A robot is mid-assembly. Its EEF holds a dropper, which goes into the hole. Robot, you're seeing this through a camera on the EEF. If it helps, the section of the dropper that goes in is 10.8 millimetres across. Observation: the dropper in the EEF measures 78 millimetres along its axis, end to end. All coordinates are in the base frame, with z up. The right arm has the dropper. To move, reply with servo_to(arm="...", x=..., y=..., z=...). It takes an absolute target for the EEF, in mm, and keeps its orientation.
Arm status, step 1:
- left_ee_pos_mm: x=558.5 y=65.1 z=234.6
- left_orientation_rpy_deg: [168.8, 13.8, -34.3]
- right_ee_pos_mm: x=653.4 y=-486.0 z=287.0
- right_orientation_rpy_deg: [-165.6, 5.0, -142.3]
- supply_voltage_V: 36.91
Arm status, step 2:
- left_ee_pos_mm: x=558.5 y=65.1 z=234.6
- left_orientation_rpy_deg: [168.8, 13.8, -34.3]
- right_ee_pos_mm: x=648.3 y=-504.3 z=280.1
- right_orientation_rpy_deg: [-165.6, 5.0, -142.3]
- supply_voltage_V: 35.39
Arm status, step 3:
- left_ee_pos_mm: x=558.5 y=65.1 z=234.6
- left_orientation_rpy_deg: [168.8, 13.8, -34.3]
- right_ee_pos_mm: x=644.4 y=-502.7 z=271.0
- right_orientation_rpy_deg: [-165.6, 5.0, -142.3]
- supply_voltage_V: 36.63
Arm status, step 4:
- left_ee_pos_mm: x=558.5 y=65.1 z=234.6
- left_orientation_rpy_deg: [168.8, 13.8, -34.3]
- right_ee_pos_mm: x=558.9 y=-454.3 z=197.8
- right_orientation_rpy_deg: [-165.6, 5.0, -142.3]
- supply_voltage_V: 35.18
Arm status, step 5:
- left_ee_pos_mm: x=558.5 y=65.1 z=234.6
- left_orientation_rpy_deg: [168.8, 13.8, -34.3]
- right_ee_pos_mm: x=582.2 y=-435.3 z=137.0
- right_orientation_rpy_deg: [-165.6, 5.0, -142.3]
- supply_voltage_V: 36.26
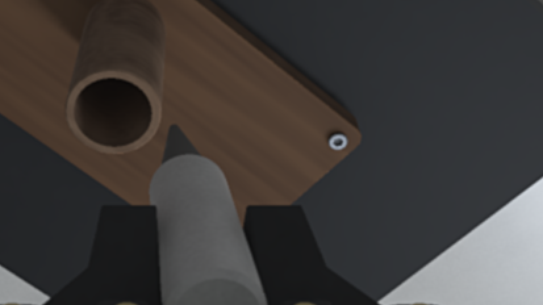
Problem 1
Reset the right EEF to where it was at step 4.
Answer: servo_to(arm="right", x=558.9, y=-454.3, z=197.8)
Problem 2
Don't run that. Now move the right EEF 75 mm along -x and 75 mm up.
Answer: servo_to(arm="right", x=507.2, y=-435.3, z=212.0)
